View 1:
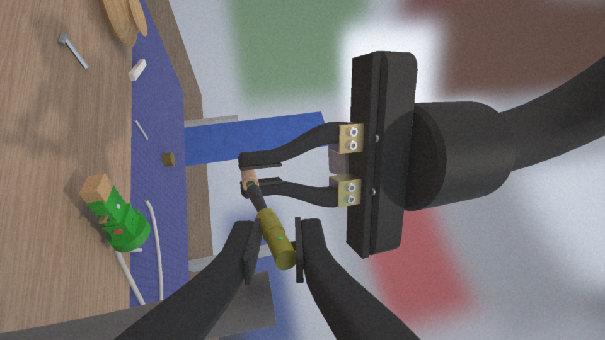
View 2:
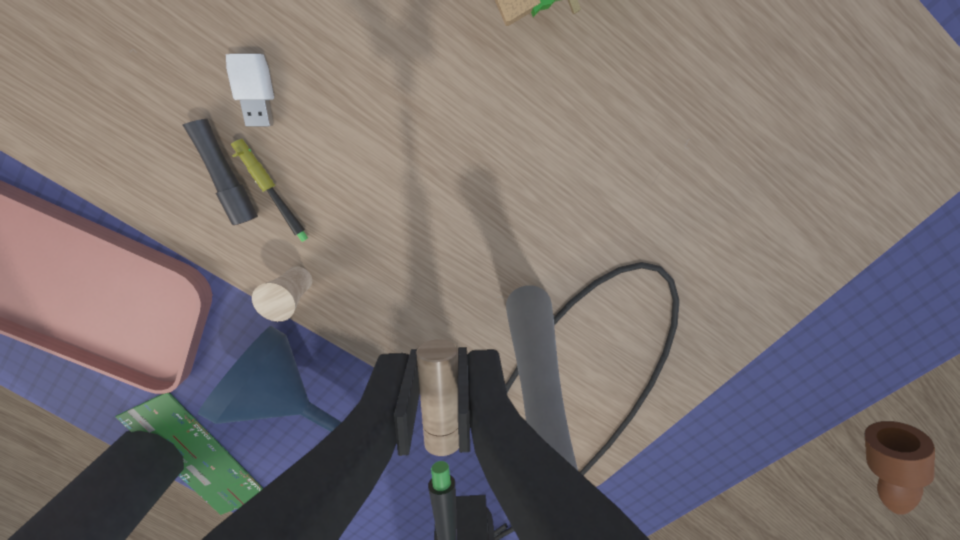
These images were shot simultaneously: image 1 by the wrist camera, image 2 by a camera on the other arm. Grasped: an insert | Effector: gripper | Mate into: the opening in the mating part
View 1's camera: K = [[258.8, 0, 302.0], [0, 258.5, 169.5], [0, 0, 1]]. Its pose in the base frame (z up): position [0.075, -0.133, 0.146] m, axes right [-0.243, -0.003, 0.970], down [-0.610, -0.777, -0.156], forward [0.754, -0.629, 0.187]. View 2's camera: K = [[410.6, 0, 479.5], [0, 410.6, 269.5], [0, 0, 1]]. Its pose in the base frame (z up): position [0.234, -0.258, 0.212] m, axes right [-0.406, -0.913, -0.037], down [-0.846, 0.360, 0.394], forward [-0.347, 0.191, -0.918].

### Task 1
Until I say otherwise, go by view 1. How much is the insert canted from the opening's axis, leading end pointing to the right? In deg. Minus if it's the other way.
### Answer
-5
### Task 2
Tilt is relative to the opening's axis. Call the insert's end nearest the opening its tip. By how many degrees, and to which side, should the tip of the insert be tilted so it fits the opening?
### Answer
5° to the right
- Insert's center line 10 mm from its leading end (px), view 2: [443, 502]
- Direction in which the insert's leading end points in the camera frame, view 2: [-0.06, -0.96, -0.28]
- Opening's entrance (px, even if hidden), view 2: [443, 442]
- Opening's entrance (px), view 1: [250, 185]
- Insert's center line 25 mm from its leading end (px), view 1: [262, 209]
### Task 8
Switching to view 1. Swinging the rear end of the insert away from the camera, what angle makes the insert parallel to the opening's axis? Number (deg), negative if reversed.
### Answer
-3
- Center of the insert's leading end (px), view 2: [439, 467]
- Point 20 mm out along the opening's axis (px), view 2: [447, 507]
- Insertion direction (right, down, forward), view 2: [-0.02, -0.93, -0.37]
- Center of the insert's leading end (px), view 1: [251, 187]
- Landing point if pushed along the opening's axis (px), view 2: [438, 443]
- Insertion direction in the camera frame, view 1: [-0.25, -0.25, 0.93]
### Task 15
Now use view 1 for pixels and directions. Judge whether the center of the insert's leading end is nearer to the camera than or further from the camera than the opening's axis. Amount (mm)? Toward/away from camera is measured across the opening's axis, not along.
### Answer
Nearer, 1.0 mm
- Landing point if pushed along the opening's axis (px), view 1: [250, 183]
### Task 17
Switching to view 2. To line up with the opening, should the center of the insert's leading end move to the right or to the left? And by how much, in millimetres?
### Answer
Right, 1.1 mm
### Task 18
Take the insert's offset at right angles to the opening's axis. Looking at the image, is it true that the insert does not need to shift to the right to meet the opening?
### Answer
No
